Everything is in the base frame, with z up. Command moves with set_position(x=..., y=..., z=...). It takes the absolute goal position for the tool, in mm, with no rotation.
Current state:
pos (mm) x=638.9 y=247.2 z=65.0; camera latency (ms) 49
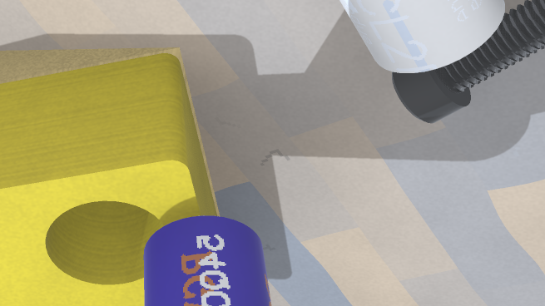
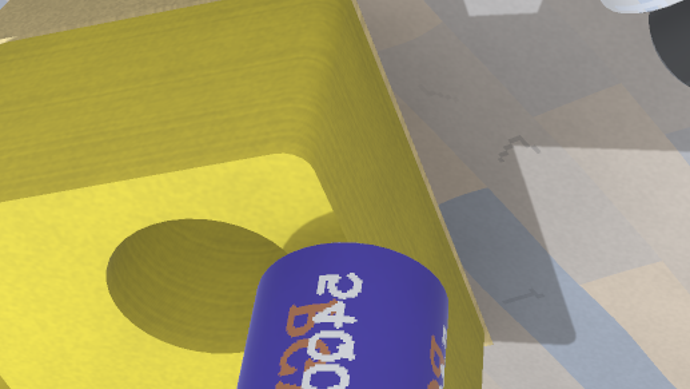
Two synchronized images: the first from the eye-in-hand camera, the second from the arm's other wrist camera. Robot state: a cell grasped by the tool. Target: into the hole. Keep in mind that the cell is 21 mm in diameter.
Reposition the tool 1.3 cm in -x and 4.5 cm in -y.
set_position(x=625.9, y=202.2, z=65.0)
